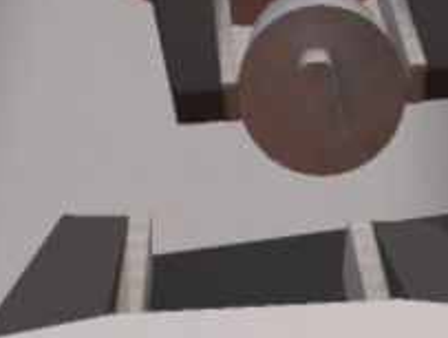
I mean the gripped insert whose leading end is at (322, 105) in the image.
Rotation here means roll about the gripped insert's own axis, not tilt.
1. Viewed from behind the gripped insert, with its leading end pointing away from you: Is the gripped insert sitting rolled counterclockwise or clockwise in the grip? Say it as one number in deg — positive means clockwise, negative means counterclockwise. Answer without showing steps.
7.2
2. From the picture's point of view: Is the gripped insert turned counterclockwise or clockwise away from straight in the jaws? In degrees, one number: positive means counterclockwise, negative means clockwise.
7.2
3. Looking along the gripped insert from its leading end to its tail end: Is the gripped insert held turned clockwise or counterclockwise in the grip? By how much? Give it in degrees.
7.2° counterclockwise
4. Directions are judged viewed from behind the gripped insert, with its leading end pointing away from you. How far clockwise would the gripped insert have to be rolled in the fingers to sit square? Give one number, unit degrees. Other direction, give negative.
-7.2
